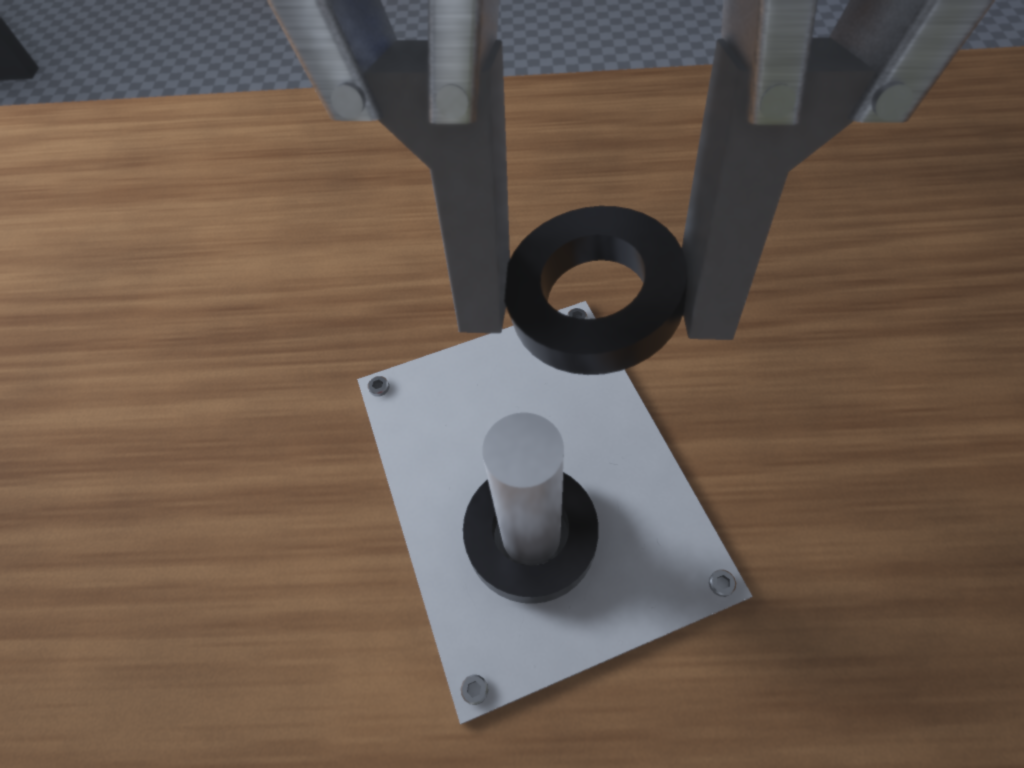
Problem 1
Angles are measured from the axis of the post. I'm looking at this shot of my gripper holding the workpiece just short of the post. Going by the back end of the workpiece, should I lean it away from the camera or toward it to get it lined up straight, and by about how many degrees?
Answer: Away from the camera, 2°
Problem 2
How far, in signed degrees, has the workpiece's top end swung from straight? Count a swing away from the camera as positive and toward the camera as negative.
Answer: -2°
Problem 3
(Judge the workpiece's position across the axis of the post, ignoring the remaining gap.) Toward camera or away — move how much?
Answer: 29.5 mm toward the camera.
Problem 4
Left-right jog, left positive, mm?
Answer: 13.4 mm
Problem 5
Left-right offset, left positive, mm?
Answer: -13.4 mm
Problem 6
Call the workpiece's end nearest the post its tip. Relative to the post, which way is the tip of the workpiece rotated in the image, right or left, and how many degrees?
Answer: Right, 9 degrees
